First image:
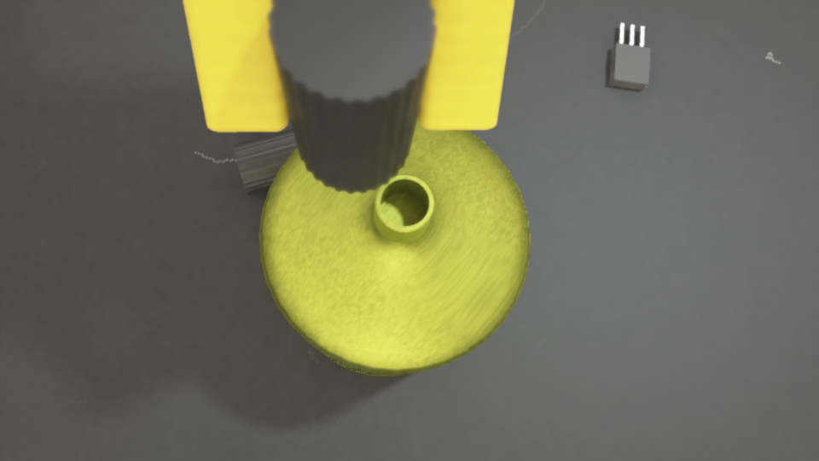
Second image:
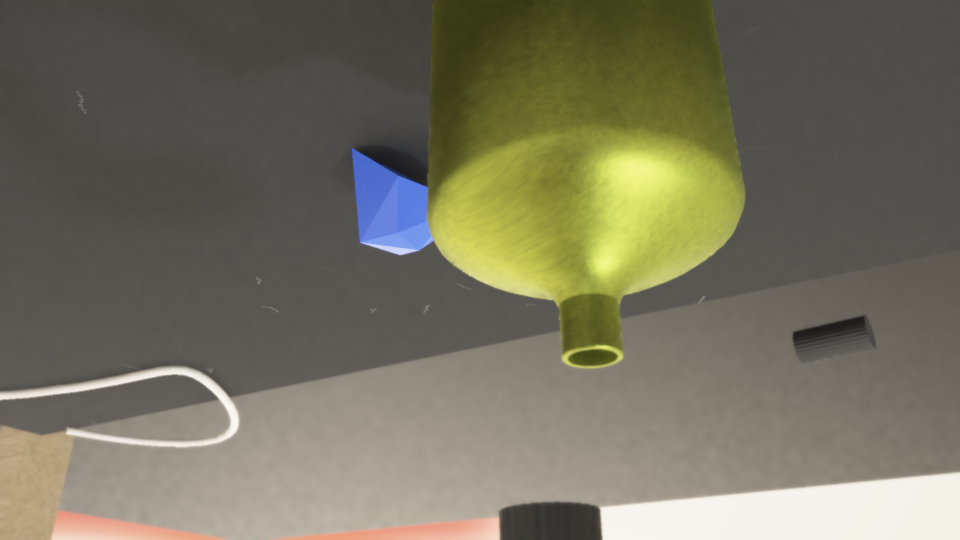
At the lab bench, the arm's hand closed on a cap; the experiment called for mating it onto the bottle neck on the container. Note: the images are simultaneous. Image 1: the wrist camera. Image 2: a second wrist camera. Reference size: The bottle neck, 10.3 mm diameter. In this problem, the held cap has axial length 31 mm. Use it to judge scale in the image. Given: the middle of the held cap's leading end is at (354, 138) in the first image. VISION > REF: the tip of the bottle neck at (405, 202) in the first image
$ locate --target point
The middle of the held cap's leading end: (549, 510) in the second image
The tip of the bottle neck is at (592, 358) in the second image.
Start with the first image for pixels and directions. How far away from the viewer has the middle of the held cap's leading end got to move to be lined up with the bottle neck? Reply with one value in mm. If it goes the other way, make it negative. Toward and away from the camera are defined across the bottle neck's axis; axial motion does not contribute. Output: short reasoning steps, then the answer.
The first image: leading end at (354, 138), bottle neck at (405, 202)
The second image: leading end at (549, 510), bottle neck at (592, 358)
Let g be the gap along the axis, d the offset away from the first image's camera, and s the offset to the right in the first image
s ≈ -8.7 mm
In the first image it looks 6.6 mm out along the axis: 0.27 g + 0.95 d + 0.14 s = 6.6
In the second image it looks 22.5 mm out along the axis: 0.94 g - 0.33 d + 0.09 s = 22.5
Solving: g = 25.1 mm, d = 1.1 mm
=> -1.1
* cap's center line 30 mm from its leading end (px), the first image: (353, 27)
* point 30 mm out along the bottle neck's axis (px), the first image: (420, 142)
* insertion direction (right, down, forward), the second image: [-0.01, -0.90, 0.44]
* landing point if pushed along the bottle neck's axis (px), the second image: (542, 353)
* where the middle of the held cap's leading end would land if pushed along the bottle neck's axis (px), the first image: (355, 190)
